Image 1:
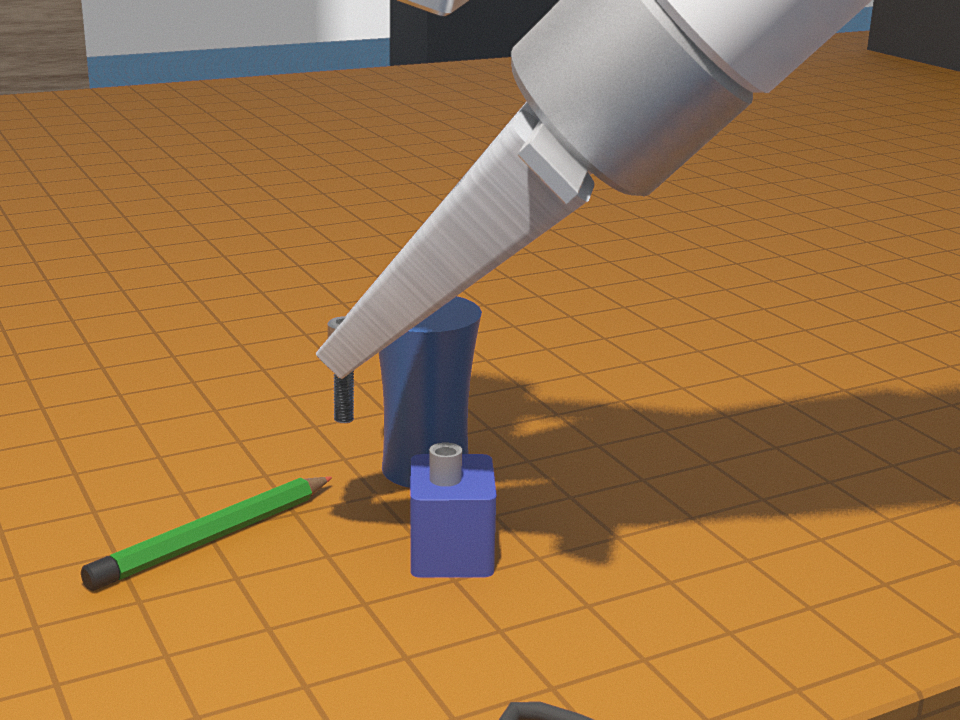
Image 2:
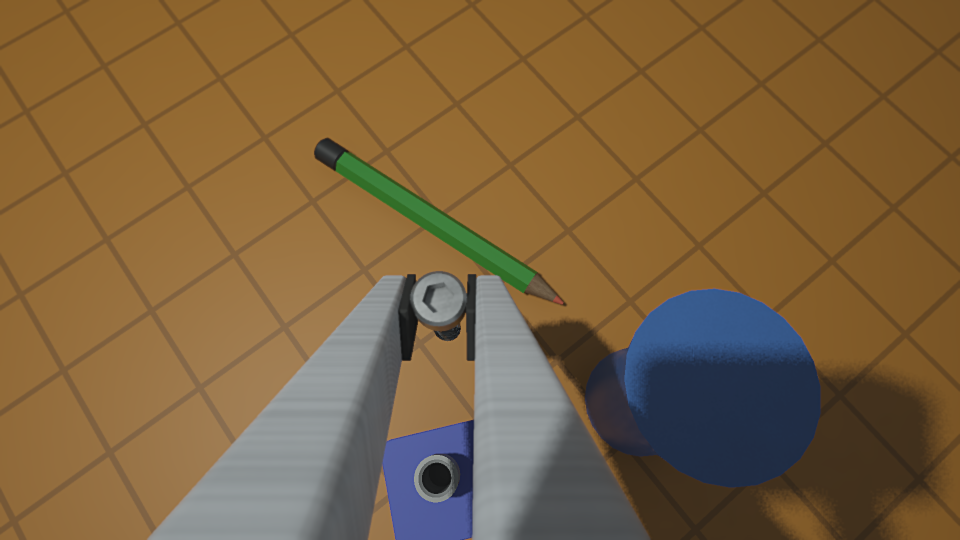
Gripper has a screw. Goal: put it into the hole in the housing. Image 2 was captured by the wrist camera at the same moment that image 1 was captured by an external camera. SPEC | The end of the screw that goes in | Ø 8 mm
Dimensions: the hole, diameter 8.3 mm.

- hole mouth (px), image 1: (445, 449)
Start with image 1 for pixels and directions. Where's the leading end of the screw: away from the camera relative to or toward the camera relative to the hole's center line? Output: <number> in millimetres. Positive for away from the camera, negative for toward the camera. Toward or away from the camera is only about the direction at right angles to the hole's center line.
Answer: 13
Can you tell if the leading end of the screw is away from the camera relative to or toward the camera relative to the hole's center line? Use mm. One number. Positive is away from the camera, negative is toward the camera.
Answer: 13
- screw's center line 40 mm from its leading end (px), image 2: (438, 298)
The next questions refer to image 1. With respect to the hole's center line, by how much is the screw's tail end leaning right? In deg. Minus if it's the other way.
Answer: 1
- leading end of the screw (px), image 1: (343, 419)
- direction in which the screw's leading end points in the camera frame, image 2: [-0.01, 0.26, 0.96]
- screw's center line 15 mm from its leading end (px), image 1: (343, 384)
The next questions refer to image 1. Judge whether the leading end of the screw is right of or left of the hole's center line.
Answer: left
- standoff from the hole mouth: 7 mm
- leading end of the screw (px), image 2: (447, 327)
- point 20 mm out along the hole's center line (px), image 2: (430, 484)
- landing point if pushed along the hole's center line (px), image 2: (448, 332)
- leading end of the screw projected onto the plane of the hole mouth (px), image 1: (344, 435)
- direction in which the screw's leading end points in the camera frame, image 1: [-0.04, 0.92, 0.39]
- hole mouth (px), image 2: (436, 478)
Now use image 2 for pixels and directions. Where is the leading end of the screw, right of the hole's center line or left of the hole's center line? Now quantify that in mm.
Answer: right, 3 mm
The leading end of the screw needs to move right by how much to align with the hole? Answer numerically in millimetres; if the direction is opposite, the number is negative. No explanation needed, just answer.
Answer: -3
